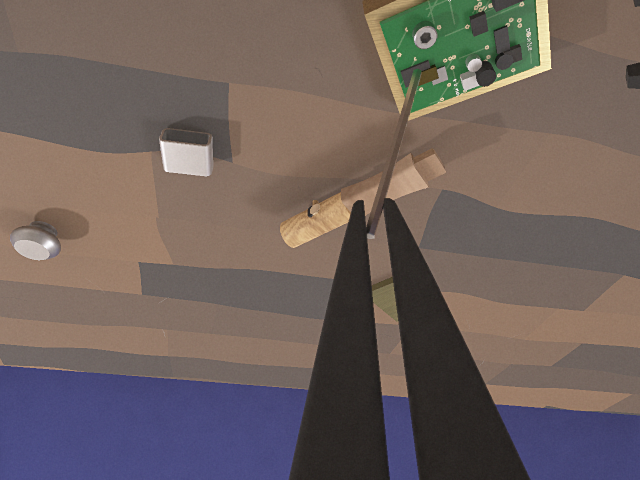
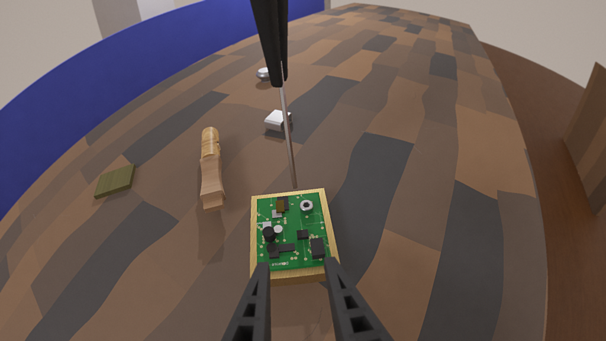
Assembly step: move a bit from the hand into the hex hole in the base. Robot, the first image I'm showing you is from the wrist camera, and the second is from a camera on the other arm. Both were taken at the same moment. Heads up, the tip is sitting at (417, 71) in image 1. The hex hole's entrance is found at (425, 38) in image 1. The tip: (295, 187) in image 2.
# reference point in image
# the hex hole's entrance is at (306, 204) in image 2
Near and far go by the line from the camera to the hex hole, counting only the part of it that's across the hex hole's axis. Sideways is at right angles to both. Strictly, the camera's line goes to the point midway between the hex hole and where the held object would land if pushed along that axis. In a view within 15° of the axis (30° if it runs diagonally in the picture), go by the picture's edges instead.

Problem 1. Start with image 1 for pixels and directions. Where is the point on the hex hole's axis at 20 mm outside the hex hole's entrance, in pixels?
(436, 67)
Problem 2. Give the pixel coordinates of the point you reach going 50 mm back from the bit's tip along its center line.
(385, 180)
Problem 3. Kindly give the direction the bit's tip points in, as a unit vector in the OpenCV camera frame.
[0.29, -0.81, 0.50]
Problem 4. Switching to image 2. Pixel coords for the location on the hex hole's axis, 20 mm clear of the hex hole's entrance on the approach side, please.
(304, 181)
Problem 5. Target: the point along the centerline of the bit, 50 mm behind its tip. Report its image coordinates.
(283, 99)
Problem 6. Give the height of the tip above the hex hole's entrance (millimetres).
9.4 mm
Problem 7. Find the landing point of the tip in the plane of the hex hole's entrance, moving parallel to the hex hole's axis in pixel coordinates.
(296, 198)
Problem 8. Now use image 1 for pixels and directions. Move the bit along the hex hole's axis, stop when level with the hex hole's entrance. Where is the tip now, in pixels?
(413, 58)
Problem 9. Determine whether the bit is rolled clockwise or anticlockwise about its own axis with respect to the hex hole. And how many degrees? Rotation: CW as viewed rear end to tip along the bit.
Hard to tell from this view: probably between 41° clockwise and 13° clockwise. I'd look again from closer, or from another side.
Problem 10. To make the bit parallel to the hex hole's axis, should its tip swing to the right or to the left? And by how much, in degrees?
Left, 19°
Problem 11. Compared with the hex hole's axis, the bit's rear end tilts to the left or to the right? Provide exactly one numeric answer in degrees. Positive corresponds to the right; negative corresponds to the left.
-19
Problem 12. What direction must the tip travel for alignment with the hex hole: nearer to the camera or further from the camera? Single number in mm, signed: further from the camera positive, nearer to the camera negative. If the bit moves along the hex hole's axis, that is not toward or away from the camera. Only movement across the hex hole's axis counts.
-5.2
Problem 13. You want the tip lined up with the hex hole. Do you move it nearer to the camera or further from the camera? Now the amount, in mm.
Nearer, 5.2 mm
